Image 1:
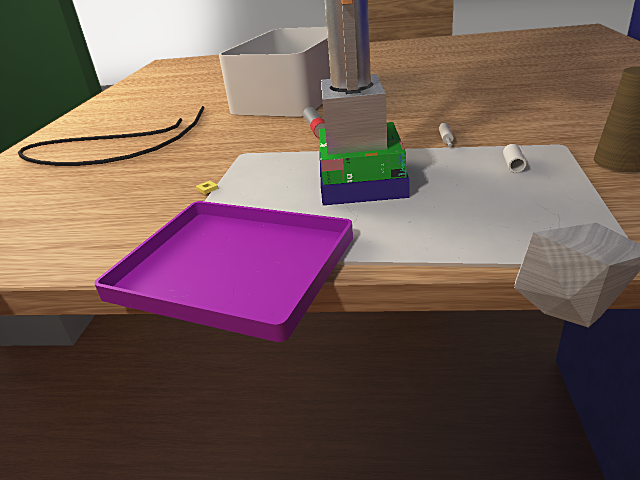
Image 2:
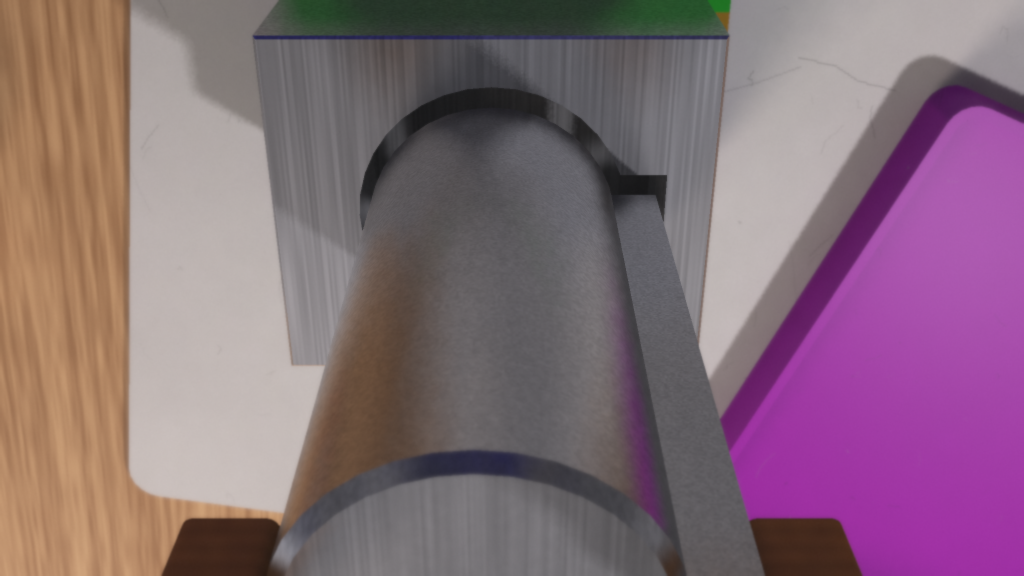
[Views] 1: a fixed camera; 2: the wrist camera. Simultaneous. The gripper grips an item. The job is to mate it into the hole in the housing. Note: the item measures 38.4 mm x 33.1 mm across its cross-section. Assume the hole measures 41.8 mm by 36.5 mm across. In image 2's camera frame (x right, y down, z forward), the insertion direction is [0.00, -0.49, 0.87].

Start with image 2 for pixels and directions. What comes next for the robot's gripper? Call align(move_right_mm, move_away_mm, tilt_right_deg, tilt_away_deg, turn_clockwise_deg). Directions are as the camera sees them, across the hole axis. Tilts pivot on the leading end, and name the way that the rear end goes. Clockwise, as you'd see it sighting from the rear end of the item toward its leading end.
align(0.0, -0.2, 0, 0, 0)
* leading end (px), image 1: [351, 84]
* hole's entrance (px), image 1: [351, 85]
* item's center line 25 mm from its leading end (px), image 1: [349, 53]
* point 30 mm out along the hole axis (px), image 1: [349, 47]
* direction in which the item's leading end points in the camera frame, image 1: [0.09, 0.84, 0.53]
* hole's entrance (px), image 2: [492, 215]
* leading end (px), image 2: [492, 220]
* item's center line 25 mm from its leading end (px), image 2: [489, 312]
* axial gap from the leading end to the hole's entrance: 1.2 mm
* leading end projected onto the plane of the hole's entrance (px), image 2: [492, 216]
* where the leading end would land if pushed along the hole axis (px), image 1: [351, 85]
